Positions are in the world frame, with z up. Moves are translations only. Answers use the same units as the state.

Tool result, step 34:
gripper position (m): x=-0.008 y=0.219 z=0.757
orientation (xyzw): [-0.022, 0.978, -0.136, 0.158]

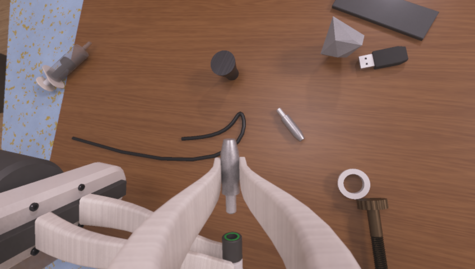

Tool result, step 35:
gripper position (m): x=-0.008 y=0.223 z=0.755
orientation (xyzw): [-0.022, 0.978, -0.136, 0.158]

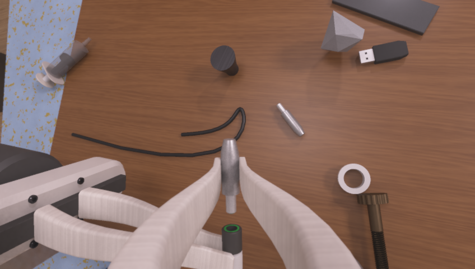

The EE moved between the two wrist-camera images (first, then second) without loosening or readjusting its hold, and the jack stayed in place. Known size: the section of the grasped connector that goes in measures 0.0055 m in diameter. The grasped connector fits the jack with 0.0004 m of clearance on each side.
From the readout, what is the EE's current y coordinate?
0.223
